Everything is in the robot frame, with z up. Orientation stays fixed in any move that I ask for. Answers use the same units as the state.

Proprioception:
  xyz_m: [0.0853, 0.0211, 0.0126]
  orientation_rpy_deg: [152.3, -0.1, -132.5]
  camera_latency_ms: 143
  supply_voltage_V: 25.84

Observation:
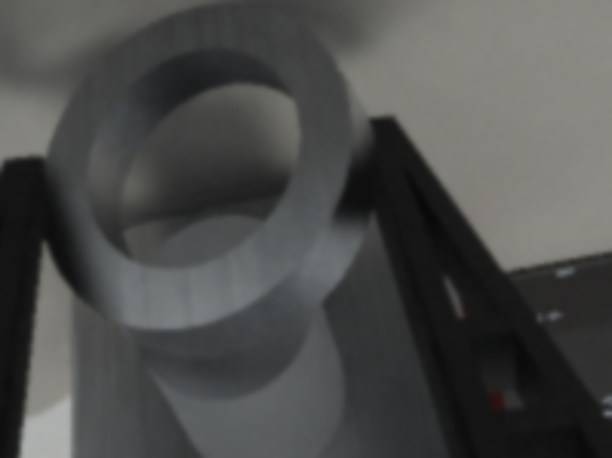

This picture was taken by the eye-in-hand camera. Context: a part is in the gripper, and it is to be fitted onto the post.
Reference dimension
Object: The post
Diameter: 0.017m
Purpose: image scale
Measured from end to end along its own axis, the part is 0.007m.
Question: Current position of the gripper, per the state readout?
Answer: [0.0853, 0.0211, 0.0126]
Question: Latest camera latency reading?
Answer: 143 ms
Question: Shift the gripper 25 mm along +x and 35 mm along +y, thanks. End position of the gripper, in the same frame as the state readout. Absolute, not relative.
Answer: [0.1103, 0.0561, 0.0126]
